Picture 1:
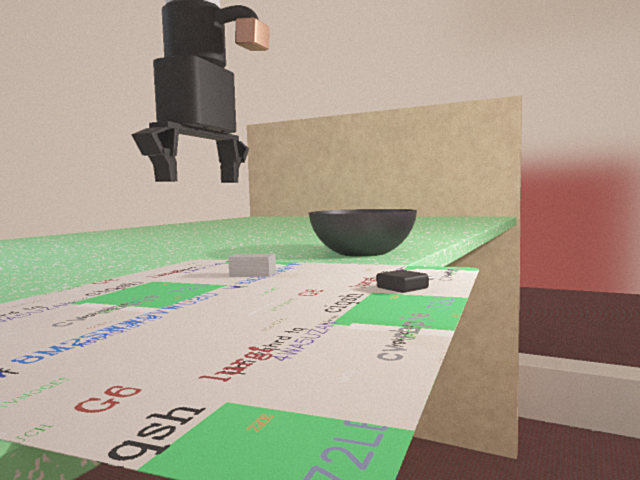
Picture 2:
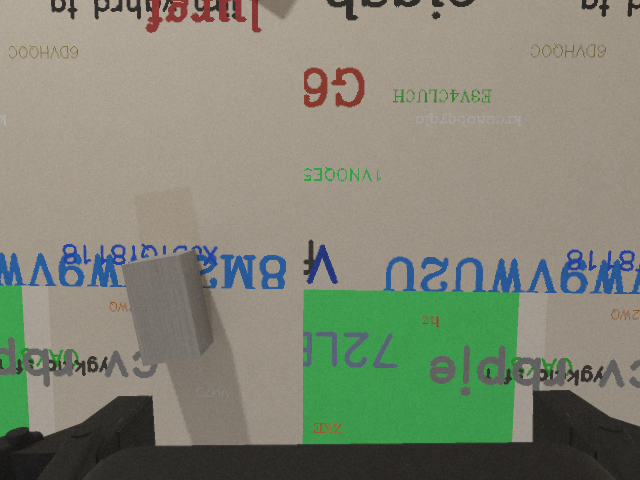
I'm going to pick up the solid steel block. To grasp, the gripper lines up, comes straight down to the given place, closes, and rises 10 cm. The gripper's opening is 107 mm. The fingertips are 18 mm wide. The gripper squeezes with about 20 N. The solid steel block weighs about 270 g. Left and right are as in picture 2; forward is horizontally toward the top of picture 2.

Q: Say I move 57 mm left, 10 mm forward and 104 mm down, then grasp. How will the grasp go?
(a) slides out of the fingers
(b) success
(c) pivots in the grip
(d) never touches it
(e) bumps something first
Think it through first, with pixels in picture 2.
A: Open fingertips: (123, 304) and (331, 299)
Their height above the table: 7 mm
Way in: clear.
The fingers overlap it by 17 mm from their tips.
Width at the pads: 28 mm
Once gripped, the pads press on it head-on.
Weight: about 270 g
Center of mass: (170, 305), 0 mm horizontally from the middle of where it's gripped
The pads can hold that.
Answer: b

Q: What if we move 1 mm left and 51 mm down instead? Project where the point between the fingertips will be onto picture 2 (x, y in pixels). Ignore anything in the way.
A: (337, 359)

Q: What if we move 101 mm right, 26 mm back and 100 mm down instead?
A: (540, 377)

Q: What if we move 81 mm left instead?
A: (58, 418)

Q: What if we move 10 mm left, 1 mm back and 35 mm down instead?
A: (310, 378)

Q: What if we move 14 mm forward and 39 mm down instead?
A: (339, 334)
